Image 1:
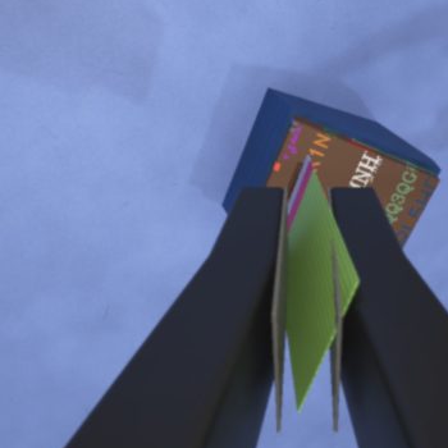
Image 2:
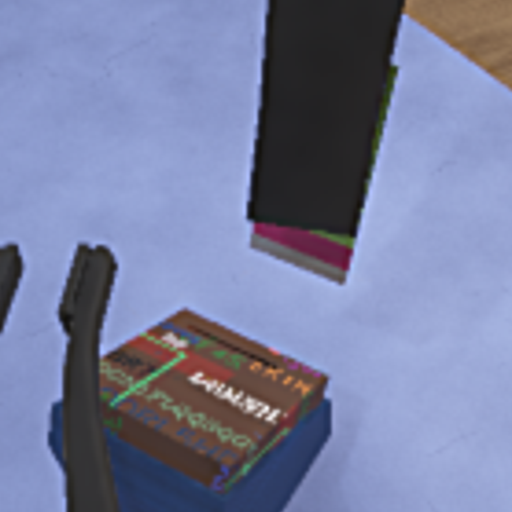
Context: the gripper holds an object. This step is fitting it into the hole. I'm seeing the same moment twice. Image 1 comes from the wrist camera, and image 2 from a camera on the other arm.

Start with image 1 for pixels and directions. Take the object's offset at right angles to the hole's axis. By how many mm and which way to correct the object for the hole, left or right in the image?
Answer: 1.5 mm left

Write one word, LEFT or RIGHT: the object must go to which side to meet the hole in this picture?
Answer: LEFT

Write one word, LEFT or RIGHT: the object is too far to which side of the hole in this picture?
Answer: RIGHT

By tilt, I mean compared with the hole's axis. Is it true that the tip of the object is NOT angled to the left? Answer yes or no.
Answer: no

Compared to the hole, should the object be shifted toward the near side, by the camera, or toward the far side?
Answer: Toward the far side, 10.8 mm.

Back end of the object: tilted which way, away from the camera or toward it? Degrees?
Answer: Away from the camera, 2°

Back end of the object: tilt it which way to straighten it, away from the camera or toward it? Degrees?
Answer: Toward the camera, 2°

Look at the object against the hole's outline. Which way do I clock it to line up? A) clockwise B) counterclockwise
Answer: A

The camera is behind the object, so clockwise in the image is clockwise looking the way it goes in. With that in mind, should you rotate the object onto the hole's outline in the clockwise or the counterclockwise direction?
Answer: Rotate it in the clockwise direction.

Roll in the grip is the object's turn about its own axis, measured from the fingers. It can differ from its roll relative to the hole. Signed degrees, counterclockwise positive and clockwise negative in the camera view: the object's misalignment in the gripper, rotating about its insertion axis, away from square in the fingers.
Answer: -20°

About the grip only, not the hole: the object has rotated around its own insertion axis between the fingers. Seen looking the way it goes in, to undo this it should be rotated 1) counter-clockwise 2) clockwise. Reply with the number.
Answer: 1
